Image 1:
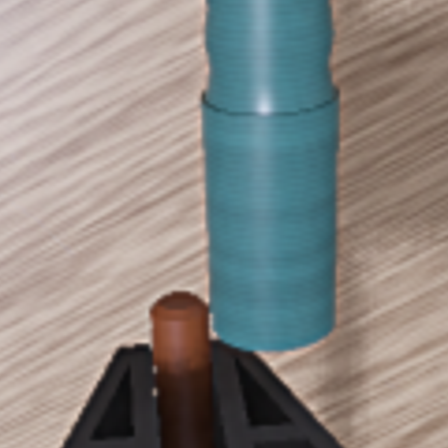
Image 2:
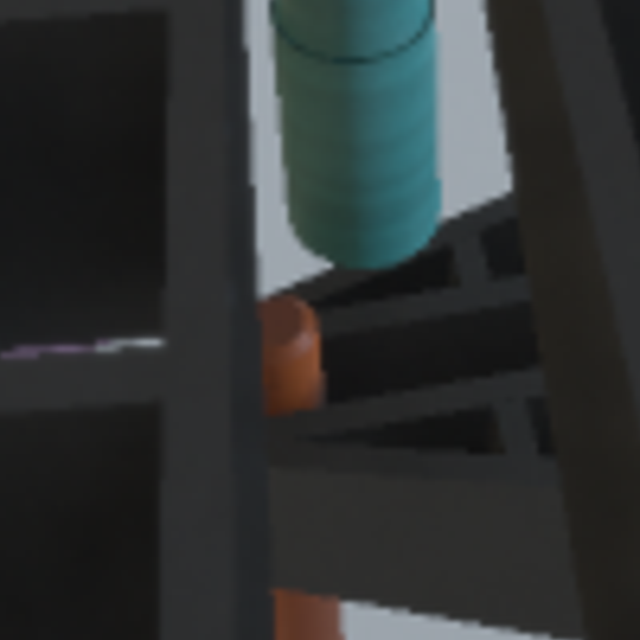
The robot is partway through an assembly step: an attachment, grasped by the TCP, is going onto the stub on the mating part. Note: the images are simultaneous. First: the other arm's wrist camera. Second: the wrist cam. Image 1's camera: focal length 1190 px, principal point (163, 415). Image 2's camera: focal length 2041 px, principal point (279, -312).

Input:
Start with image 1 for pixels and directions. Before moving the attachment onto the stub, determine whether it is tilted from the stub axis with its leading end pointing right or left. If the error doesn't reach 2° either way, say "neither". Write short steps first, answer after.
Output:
Leading end at (273, 324)
20 mm back along its center line: (269, 110)
If it were straight, that would be at (269, 110)
The difference has a component of 0.4 px right
At about 12.06 px/mm, that's 0.4 / 12.06 = 0.0 mm
Its rear end leans asin(0.0 / 20) = 0° that way
Answer: neither
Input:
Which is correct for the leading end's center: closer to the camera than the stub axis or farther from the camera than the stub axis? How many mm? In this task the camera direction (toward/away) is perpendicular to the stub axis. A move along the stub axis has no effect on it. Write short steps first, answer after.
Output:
Image 1: leading end at (273, 324), stub at (178, 300)
Image 2: leading end at (363, 208), stub at (276, 322)
Let g be the gap along the axis, d the offset away from image 1's camera, and s the offset to the right in image 1
s ≈ 8.8 mm
In image 1 it looks -2.7 mm out along the axis: 0.9 g + 0.44 d - 0.02 s = -2.7
In image 2 it looks 7.4 mm across the axis (right is positive): -1.0 d + 0.02 s = 7.4
Solving: g = 0.7 mm, d = -7.2 mm
Answer: closer, 7.2 mm
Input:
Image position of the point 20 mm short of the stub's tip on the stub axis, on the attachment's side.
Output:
(165, 98)
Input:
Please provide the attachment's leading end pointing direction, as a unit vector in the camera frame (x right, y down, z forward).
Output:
[0.06, 0.85, 0.52]
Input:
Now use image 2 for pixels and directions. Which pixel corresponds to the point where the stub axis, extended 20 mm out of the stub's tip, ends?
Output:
(256, 130)
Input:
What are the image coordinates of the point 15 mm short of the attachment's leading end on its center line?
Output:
(356, 67)
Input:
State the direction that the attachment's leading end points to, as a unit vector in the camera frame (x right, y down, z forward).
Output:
[0.06, 0.81, 0.58]
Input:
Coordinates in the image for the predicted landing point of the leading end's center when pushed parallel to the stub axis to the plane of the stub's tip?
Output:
(364, 214)
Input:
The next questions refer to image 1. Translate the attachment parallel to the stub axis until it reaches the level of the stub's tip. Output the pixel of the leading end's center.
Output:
(273, 330)
